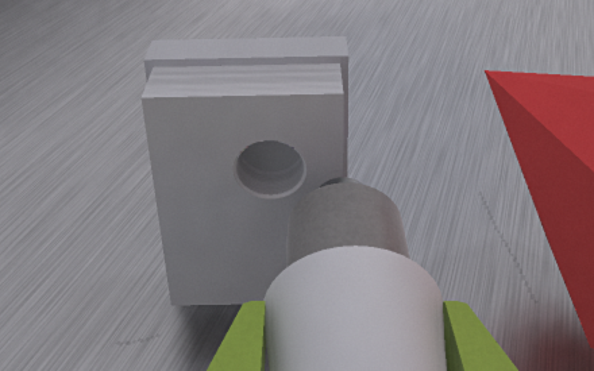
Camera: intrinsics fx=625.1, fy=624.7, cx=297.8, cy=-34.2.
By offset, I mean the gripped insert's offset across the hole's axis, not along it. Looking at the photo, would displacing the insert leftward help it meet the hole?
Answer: Yes

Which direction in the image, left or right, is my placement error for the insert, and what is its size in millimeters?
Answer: Right, 13.0 mm

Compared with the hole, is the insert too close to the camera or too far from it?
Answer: Too far

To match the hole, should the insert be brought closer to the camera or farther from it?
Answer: Closer

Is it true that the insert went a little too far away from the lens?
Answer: Yes
